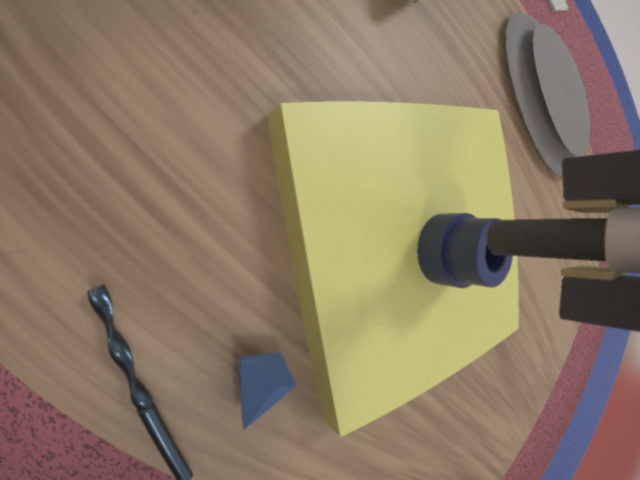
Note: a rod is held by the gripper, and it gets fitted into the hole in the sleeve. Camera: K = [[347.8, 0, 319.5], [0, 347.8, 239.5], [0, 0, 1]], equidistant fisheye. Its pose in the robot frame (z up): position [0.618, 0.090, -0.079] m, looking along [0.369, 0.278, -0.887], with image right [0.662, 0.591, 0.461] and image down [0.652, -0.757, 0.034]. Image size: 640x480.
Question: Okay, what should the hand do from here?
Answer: Shift the rod 0.5 cm toward the bottom of the picture and 1.1 cm away from the viewer. Then push it straight in.
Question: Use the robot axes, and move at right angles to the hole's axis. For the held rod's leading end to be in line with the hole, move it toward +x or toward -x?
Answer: +x
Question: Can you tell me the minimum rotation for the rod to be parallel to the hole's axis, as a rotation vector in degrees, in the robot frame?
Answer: [0, 1, 0]
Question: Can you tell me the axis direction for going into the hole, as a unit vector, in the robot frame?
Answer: [0.00, 0.00, -1.00]
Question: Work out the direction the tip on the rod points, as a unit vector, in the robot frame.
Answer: [0.01, -0.01, -1.00]
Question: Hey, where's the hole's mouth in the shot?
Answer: (496, 253)
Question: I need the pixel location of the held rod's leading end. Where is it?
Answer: (492, 237)
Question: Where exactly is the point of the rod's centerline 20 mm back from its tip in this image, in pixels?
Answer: (549, 238)
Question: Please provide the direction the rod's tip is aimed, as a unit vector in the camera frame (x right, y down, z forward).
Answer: [-0.46, -0.02, 0.89]
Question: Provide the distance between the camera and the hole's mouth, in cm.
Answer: 12.4 cm
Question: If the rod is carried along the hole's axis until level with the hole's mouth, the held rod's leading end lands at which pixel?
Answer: (478, 236)
